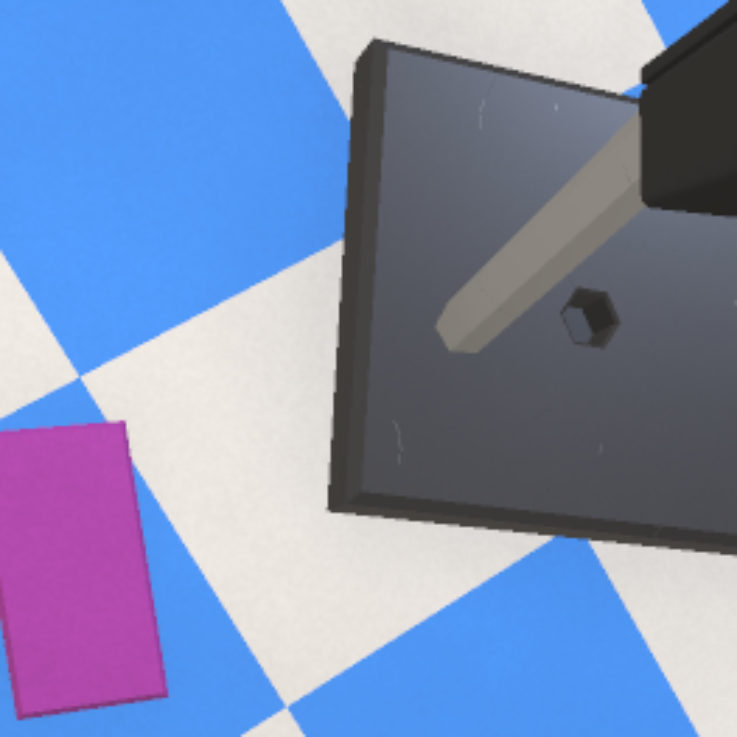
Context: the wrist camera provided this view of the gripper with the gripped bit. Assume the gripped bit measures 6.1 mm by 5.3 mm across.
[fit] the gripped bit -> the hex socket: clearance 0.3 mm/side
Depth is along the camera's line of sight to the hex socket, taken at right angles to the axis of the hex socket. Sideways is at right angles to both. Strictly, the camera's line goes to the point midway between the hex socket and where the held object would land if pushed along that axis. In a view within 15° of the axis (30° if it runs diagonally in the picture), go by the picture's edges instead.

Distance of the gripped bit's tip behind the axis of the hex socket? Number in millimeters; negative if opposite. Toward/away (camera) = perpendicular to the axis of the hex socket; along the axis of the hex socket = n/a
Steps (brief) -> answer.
Tip at [461, 329], hex socket at [590, 318]
Gap along the axis ≈ 8.4 mm
Pushed straight in, it lands at [437, 343]
Its miss has a component of 146.3 px toward the viewer
Scale that way ≈ 7.96 px/mm
Offset = 146.3 / 7.96 = 18.4 mm
Final answer: -18.4
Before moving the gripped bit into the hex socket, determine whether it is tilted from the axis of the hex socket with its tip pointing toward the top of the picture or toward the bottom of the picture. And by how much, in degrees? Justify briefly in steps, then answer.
Tip at [461, 329]
30 mm back along its center line: [556, 239]
If it were straight, that would be at [564, 264]
The difference has a component of 25.6 px toward the top of the picture
At about 11.14 px/mm, that's 25.6 / 11.14 = 2.3 mm
Its tail end leans asin(2.3 / 30) = 4° that way, so its tip points toward the bottom of the picture
Final answer: down, 4°
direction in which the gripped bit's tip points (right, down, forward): [-0.39, 0.08, 0.92]
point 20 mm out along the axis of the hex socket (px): [663, 279]
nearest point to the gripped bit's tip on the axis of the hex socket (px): [619, 302]
